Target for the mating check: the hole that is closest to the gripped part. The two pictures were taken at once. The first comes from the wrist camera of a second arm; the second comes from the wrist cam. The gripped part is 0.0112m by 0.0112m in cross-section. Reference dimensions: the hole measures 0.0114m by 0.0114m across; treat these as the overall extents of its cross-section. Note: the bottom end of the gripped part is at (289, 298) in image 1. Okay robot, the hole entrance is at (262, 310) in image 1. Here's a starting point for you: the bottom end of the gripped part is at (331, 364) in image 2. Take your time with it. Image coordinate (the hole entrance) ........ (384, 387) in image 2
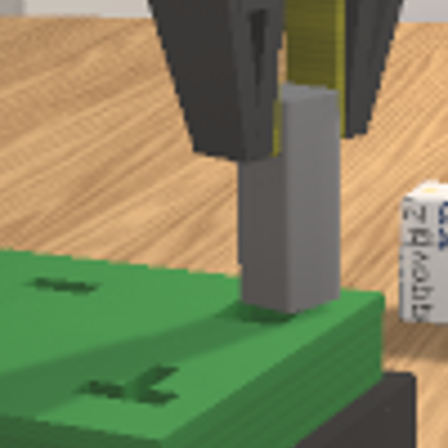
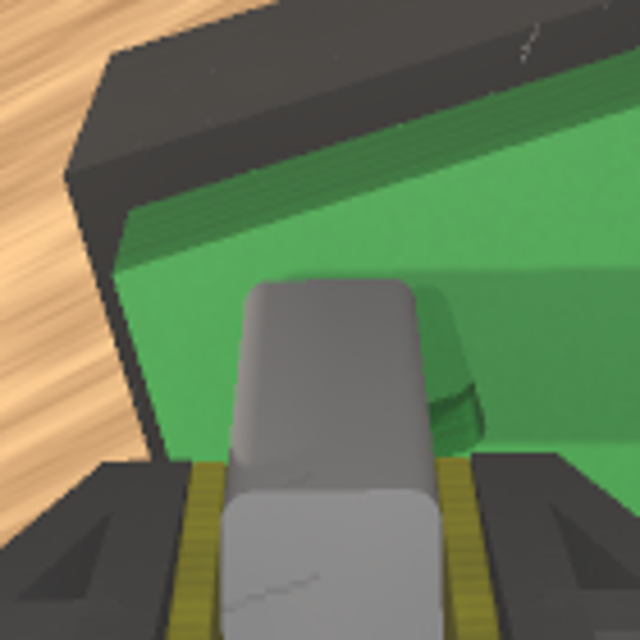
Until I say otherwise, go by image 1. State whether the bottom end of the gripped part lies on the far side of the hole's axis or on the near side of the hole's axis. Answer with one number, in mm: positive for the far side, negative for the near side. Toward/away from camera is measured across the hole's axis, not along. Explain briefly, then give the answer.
Image 1: leading end at (289, 298), hole at (262, 310)
Image 2: leading end at (331, 364), hole at (384, 387)
Let g be the gap along the axis, d the offset away from image 1's camera, and s the offset to the right in image 1
s ≈ 3.9 mm
In image 1 it looks 1.6 mm out along the axis: 0.96 g + 0.29 d = 1.6
In image 2 it looks -3.3 mm across the axis (right is positive): -0.79 d - 0.62 s = -3.3
Solving: g = 1.3 mm, d = 1.1 mm
Answer: +1.1

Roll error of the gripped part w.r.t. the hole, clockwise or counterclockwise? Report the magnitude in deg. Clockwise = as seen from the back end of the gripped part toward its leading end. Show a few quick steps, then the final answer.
Across its leading end, its midline runs from (261, 292) to (318, 305)
Matched to the hole, that would run from (254, 295) to (324, 302)
So it's rolled about 17° clockwise
Answer: clockwise, 17°
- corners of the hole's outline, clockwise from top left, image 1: (208, 317), (245, 296), (315, 304), (280, 326)
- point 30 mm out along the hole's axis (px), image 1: (258, 101)
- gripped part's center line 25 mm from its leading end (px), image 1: (287, 125)
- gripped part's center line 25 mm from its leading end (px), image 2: (332, 556)
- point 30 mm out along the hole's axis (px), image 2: (408, 625)
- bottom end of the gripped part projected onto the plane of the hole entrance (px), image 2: (330, 356)
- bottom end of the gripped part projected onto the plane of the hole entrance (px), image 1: (289, 307)

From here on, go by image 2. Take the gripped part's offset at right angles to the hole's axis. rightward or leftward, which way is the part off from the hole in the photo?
leftward

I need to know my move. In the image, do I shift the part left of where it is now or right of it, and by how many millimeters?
Right of it, 3.4 mm

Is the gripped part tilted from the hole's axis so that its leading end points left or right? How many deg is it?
right, 1°
